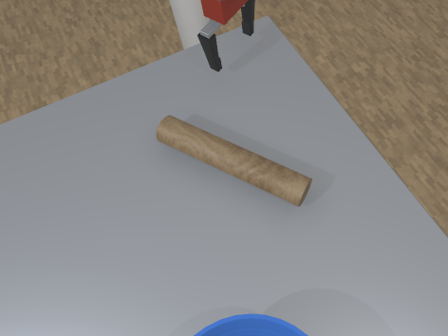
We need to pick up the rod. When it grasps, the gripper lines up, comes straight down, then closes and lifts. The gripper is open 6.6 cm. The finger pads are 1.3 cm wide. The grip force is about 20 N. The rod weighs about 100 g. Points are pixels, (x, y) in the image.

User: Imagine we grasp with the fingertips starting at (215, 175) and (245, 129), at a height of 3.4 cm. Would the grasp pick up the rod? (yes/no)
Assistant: no
